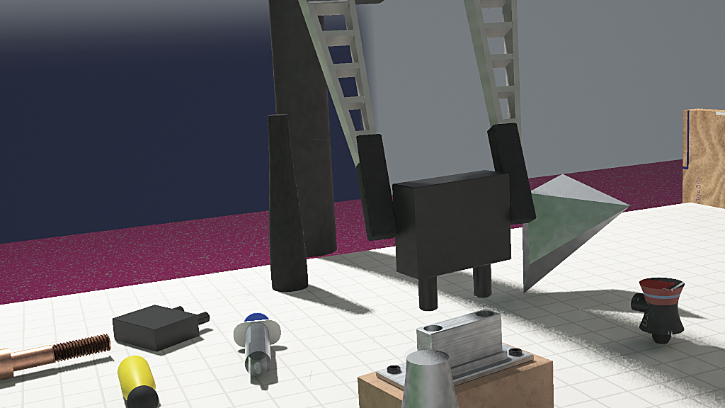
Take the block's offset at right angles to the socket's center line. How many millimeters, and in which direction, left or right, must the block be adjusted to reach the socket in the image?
1.0 mm, right
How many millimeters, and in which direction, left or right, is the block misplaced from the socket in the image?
1.0 mm, left
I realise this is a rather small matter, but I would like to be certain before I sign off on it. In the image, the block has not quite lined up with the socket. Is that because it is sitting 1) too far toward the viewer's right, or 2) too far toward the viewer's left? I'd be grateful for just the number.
2
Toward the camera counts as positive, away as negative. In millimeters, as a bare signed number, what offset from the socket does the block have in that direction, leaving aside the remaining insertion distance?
3.0
